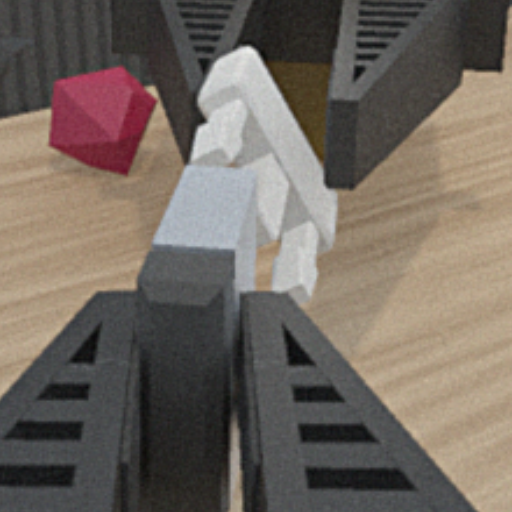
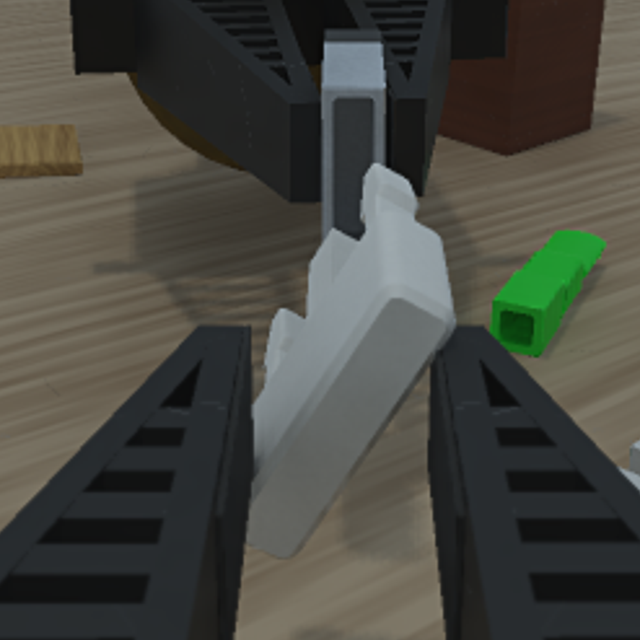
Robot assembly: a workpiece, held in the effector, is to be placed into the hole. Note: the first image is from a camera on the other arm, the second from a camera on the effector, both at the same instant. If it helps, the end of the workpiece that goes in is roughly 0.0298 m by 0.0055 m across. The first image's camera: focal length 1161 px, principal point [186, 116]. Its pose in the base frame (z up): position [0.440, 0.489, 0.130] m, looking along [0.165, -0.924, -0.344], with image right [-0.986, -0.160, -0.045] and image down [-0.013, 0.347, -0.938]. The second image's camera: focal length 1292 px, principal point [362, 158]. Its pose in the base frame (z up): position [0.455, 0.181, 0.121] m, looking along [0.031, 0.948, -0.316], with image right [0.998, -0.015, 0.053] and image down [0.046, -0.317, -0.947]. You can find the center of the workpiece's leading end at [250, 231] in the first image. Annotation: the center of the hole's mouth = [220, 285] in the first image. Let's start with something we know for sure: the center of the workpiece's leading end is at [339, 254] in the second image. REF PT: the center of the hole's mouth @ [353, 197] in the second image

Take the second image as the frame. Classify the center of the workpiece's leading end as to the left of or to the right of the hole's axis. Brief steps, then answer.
Leading end at [339, 254], hole at [353, 197]
Gap along the axis ≈ 18.5 mm
Pushed straight in, it lands at [339, 201]
Its miss has a component of 13.4 px left
Scale that way ≈ 6.94 px/mm
Offset = 13.4 / 6.94 = 1.9 mm
=> Left
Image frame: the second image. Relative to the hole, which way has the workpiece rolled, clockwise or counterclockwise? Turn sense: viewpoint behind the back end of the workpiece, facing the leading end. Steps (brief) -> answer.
Across its leading end, its midline runs from [321, 244] to [357, 263]
Matched to the hole, that would run from [318, 254] to [360, 254]
So it's rolled about 30° clockwise
=> Clockwise
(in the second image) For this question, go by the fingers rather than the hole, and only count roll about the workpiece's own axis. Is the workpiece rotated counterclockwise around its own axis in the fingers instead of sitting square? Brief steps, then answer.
Across its leading end, its midline runs from [321, 244] to [357, 263]
Square in the fingers, that would run from [318, 254] to [360, 254]
So it's rolled about 30° clockwise
=> No
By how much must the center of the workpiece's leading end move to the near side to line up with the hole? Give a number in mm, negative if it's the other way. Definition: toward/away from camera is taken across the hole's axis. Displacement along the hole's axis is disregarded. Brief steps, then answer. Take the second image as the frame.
The second image: leading end at [339, 254], hole at [353, 197]
The first image: leading end at [250, 231], hole at [220, 285]
Let g be the gap along the axis, d the offset away from the second image's camera, and s the offset to the right in the second image
s ≈ -1.9 mm
In the second image it looks 7.4 mm out along the axis: 0.37 g + 0.93 d + 0.01 s = 7.4
In the first image it looks 8.6 mm out along the axis: 0.47 g - 0.86 d - 0.2 s = 8.6
Solving: g = 18.6 mm, d = 0.6 mm
=> +0.6
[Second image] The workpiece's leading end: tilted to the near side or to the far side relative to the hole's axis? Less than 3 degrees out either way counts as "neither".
neither
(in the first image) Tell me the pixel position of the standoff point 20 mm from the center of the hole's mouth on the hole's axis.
[238, 223]
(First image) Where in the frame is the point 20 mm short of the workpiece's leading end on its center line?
[264, 180]
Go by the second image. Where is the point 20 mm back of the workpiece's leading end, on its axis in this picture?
[338, 325]
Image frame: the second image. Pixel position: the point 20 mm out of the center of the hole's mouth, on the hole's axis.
[354, 255]
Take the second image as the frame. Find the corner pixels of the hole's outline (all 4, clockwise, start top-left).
[332, 97], [375, 97], [372, 292], [332, 292]
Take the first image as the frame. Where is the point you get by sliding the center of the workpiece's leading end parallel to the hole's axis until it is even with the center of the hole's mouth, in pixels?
[235, 290]
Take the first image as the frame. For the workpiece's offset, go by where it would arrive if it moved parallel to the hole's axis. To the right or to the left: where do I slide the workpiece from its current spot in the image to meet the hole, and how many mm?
To the left, 2.0 mm
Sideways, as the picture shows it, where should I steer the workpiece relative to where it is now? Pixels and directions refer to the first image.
Further left
